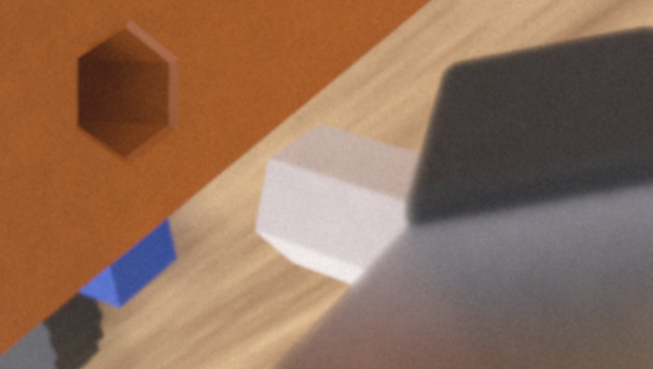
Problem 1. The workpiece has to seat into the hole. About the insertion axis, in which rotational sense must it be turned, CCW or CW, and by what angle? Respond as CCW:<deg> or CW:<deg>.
CCW:2

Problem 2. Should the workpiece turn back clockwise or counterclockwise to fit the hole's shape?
counterclockwise

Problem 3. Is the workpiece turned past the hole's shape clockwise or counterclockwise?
clockwise

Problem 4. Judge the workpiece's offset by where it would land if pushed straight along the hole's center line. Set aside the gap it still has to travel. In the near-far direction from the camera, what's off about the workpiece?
It's too near the camera.

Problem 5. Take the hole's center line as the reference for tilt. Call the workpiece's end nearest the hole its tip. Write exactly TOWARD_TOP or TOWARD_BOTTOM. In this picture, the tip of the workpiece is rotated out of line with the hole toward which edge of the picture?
TOWARD_TOP

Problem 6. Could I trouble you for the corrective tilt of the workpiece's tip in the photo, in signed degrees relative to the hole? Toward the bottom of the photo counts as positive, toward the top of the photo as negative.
+11°

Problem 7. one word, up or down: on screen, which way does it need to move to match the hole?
up
